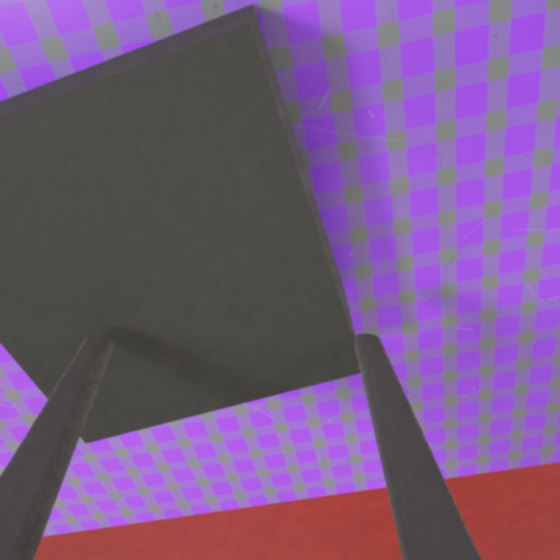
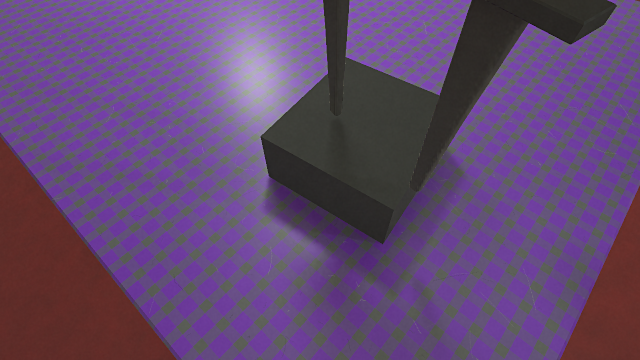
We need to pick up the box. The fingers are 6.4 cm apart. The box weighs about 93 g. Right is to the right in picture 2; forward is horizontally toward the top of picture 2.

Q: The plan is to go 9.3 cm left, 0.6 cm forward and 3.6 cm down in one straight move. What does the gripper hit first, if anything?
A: The box
